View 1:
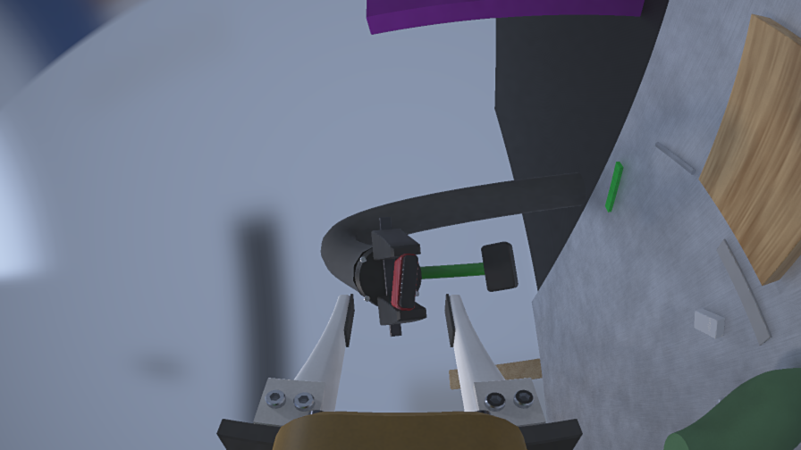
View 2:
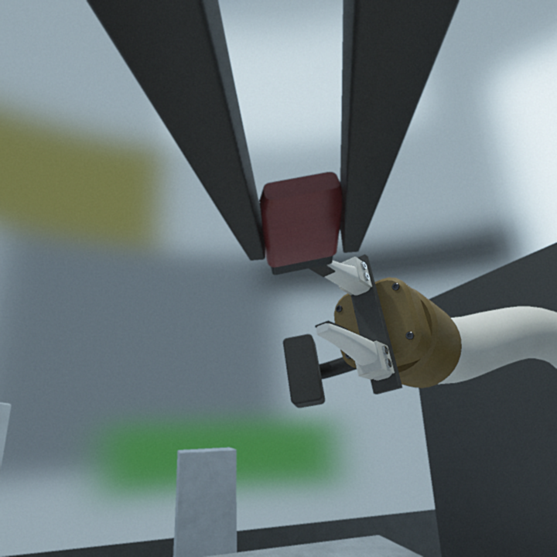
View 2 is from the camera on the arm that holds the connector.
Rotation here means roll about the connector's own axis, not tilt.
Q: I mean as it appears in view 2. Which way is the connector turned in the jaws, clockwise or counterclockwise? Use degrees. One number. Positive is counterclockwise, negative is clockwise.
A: 11
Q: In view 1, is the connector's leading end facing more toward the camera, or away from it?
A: Toward
